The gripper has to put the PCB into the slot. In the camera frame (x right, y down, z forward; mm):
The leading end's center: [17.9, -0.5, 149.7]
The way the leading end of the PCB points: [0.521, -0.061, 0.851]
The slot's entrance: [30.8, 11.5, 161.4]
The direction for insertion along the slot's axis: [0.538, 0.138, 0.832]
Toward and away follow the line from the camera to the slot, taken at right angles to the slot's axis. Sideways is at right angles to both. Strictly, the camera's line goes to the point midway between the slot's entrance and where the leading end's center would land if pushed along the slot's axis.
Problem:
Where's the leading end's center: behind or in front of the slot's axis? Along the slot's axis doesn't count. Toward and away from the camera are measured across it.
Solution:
Behind
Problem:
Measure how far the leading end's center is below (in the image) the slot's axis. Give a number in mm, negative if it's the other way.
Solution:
-8.4
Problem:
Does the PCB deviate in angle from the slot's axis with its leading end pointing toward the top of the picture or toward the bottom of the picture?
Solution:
Up
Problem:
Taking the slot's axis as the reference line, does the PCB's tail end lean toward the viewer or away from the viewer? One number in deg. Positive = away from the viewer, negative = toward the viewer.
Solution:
-4
